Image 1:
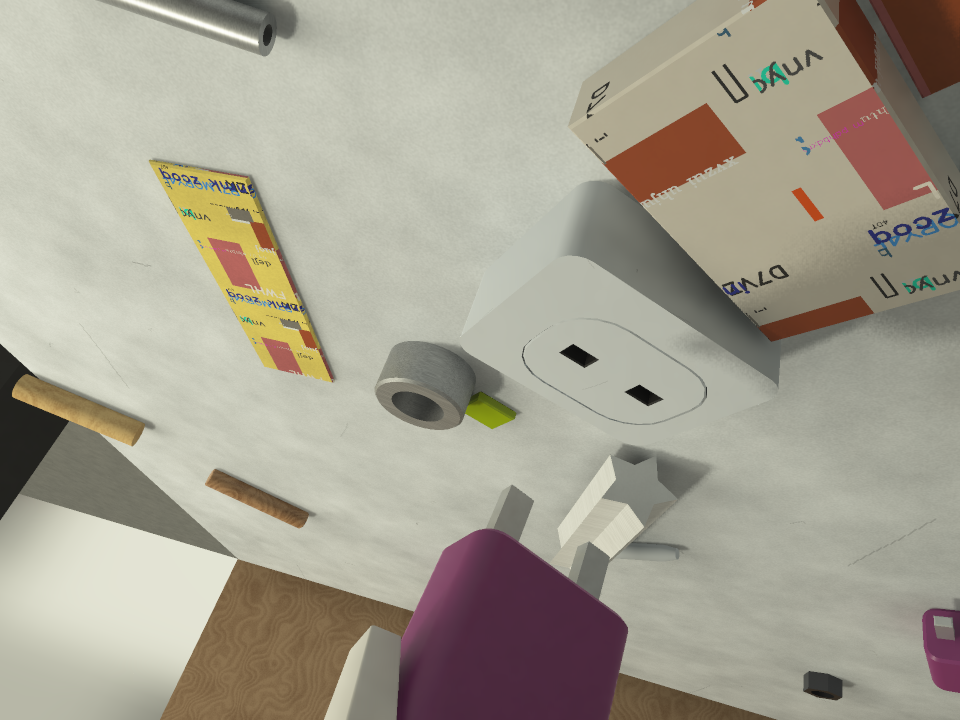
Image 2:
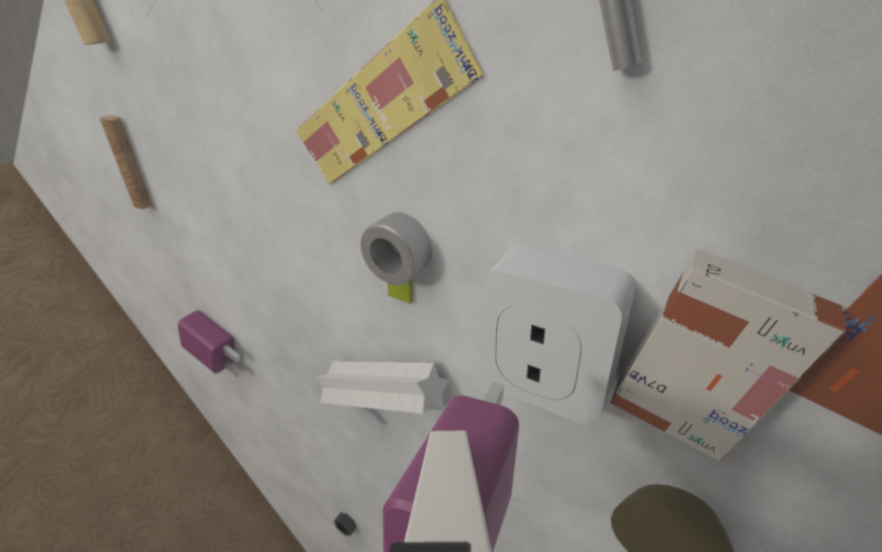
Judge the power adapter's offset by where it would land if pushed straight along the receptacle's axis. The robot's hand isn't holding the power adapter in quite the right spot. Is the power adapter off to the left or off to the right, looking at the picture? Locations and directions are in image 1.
It's off to the left.

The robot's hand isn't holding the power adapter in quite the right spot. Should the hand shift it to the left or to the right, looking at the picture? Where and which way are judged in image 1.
It should shift it to the right.

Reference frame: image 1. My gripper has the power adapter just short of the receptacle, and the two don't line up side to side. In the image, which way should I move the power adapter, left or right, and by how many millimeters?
Right, 5.0 mm

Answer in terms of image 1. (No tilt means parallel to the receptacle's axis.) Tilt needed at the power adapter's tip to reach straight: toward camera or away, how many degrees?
Toward, 13.3°

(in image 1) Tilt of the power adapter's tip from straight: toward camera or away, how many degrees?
Away, 13.3°

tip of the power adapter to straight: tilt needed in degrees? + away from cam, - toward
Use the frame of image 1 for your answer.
-13.3°

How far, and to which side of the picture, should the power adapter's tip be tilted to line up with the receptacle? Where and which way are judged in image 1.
4.4° to the left

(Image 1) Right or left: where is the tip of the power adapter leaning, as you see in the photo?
right

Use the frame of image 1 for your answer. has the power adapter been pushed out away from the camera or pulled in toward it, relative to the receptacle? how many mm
pulled in toward the camera, 5.7 mm

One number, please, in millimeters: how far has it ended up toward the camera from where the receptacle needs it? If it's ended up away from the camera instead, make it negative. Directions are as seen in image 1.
+5.7 mm
